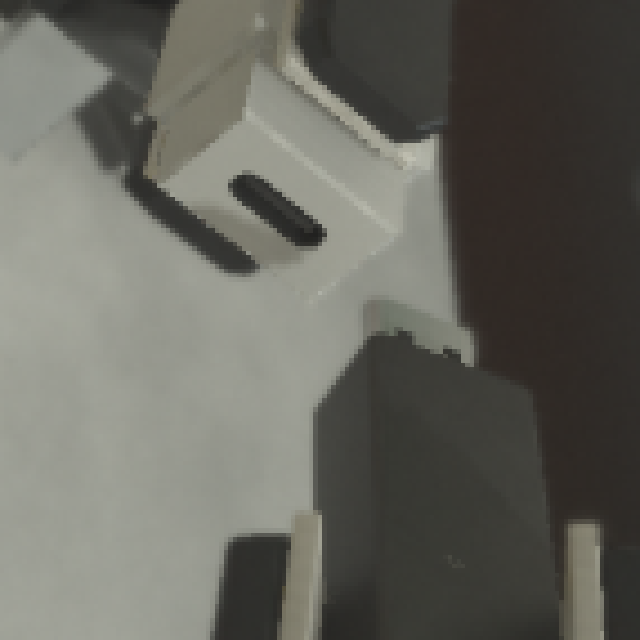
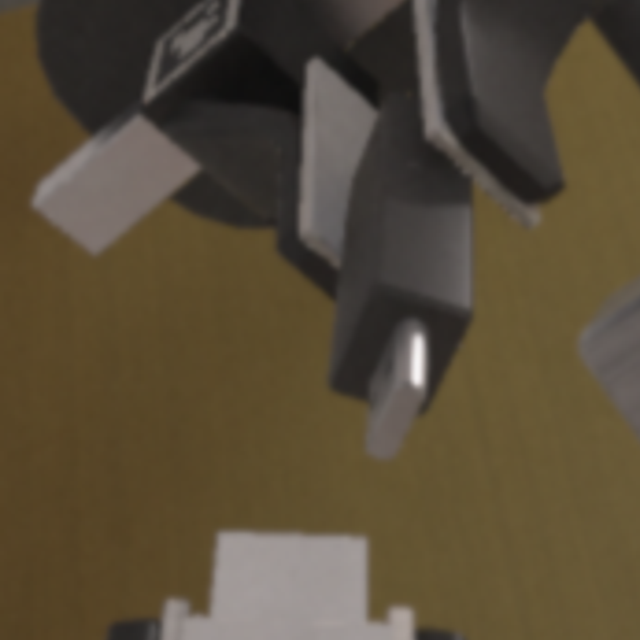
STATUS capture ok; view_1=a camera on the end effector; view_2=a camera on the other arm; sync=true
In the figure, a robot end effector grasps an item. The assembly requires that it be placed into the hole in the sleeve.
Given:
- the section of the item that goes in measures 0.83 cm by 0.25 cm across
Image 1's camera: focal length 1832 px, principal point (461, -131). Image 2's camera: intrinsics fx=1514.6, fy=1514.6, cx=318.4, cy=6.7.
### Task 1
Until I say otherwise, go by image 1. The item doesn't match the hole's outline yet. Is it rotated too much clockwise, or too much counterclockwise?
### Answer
It's rotated too much counterclockwise.
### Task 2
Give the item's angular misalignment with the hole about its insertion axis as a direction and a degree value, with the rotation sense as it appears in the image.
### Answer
anticlockwise 15 deg
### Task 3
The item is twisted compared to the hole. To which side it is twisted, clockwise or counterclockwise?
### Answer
Counterclockwise
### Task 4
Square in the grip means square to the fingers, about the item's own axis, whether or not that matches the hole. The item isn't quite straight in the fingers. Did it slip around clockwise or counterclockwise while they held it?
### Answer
It slipped around clockwise, 29 degrees.
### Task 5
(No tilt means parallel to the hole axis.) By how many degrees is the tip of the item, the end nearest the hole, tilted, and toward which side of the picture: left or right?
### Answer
5° to the left
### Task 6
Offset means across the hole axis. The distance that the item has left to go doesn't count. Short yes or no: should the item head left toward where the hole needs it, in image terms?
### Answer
Yes
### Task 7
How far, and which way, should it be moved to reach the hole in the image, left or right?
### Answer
10.6 mm left
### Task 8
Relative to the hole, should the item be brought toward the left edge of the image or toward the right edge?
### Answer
It should be brought toward the left edge.
